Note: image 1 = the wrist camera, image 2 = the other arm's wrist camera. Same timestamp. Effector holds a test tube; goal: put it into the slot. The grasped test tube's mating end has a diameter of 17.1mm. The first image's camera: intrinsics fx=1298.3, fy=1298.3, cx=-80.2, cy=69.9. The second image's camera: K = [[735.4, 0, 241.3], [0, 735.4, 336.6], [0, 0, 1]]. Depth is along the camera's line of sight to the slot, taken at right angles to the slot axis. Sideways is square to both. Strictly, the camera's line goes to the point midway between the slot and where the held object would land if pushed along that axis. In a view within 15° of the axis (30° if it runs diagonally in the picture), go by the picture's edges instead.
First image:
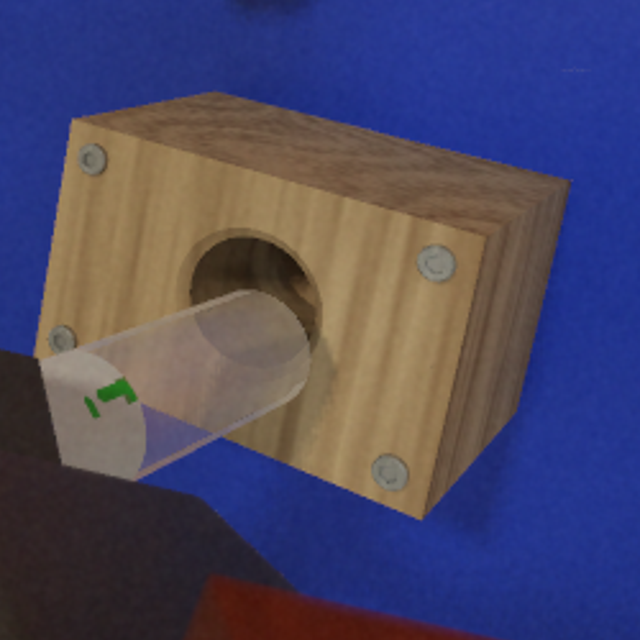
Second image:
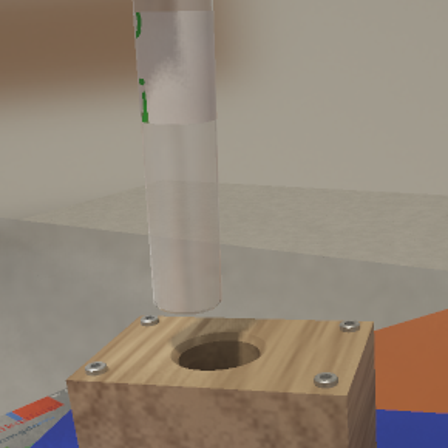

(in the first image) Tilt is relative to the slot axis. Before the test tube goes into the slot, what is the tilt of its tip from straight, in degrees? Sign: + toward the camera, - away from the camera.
+2.6°

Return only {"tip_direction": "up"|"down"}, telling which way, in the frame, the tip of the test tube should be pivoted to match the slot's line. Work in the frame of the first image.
{"tip_direction": "up"}

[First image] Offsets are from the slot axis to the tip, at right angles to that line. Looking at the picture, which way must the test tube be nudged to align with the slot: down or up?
Up

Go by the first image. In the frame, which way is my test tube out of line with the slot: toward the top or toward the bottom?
bottom

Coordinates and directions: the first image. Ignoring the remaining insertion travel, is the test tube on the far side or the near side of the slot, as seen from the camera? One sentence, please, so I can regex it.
It is on the near side.
